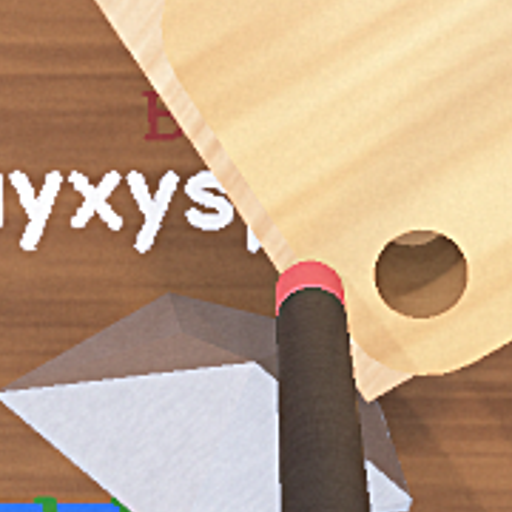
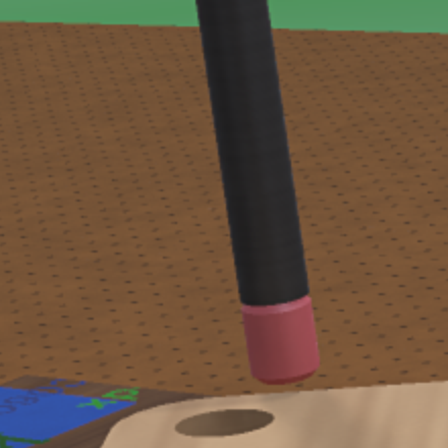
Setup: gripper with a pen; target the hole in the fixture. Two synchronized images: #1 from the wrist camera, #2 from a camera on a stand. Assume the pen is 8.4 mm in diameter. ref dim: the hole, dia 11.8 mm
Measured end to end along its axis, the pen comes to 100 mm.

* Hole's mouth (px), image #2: (224, 422)
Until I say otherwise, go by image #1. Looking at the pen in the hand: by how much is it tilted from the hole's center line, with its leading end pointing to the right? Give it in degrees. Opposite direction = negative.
-2
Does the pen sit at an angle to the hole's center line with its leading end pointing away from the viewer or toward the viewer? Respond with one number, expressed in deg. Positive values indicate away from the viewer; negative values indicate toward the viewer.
-1
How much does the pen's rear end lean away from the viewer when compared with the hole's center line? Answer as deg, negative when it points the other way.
1
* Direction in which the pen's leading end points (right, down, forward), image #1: [-0.04, -0.32, 0.95]
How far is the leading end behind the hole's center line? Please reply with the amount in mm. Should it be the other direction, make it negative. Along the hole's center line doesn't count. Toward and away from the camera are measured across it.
0.7
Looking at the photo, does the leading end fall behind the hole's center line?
Yes
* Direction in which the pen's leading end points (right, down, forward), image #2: [0.14, 0.97, 0.18]
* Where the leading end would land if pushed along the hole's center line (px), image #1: (309, 285)
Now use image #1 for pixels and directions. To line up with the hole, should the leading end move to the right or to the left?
Right
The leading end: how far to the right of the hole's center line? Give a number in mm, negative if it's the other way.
-14.0
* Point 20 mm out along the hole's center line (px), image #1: (429, 332)
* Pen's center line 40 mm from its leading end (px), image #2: (239, 51)
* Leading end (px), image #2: (286, 376)
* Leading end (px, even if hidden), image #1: (309, 289)
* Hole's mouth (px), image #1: (421, 274)
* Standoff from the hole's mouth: 1.7 mm
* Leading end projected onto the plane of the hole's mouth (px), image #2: (288, 390)
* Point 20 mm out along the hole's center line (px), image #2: (206, 256)
